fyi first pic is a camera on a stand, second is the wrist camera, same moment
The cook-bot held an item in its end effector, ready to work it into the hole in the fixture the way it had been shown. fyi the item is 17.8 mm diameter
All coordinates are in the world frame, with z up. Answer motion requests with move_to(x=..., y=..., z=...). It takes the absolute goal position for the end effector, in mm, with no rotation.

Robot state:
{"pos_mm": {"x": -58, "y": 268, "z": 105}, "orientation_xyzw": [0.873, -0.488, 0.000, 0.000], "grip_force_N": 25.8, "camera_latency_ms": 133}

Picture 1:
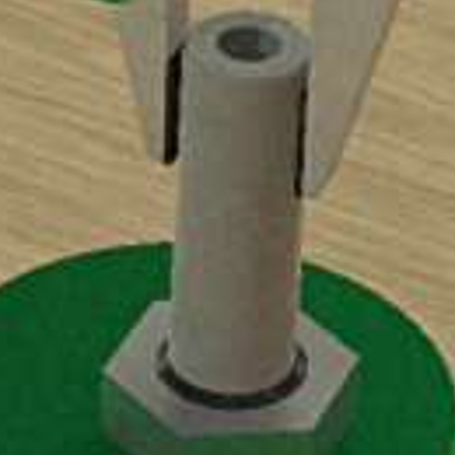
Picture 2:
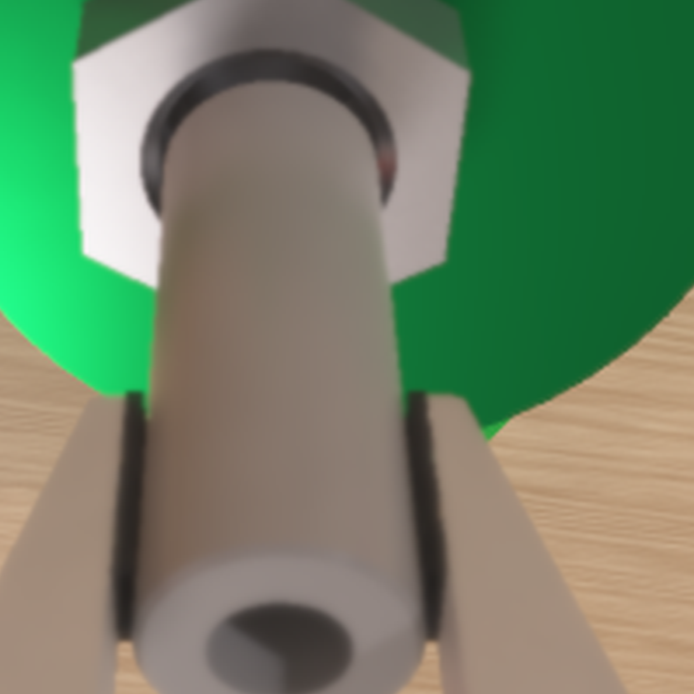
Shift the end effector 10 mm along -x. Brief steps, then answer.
Now at {"x": -58, "y": 268, "z": 105}
Move by {"x": -10, "y": 0, "z": 0}
x: -58 - 10 = -68
y: 268 + 0 = 268
z: 105 + 0 = 105
Answer: move_to(x=-68, y=268, z=105)

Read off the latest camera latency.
133 ms
